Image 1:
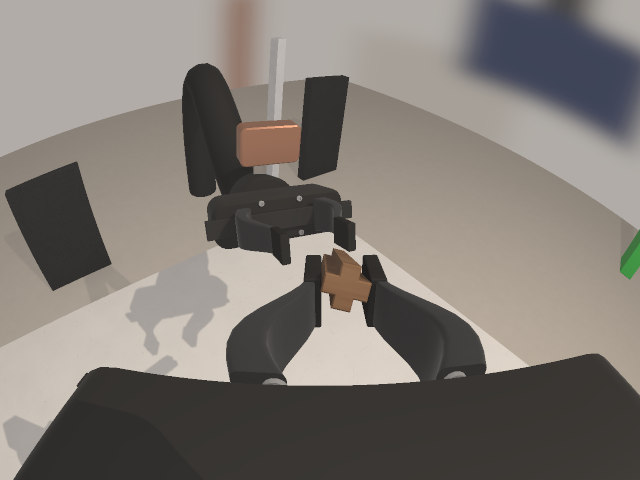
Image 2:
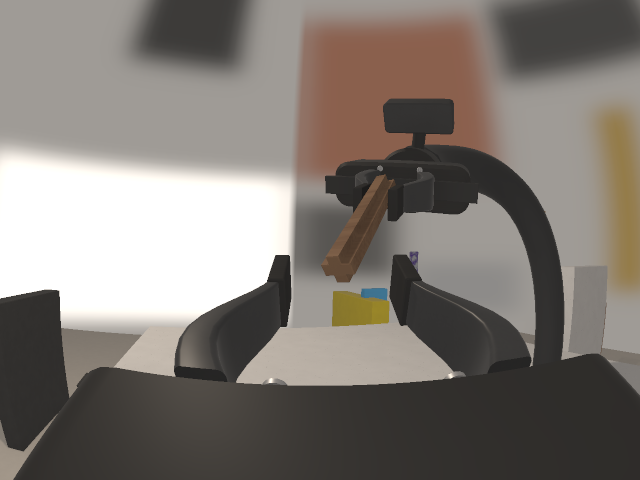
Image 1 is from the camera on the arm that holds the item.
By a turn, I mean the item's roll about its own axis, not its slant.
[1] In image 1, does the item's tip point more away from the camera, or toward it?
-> away
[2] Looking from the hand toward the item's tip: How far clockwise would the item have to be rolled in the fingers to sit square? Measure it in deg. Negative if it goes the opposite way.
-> -14
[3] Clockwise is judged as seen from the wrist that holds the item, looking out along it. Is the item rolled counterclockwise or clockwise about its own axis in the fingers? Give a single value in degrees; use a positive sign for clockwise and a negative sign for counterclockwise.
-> 14
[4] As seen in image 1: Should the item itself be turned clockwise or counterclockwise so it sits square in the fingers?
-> counterclockwise
